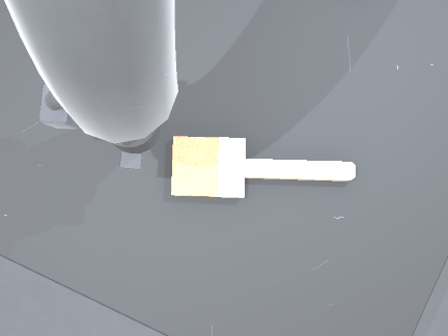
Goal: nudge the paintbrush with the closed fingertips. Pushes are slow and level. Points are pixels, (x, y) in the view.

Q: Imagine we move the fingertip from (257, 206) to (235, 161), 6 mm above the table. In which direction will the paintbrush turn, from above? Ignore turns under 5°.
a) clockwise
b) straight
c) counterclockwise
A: b
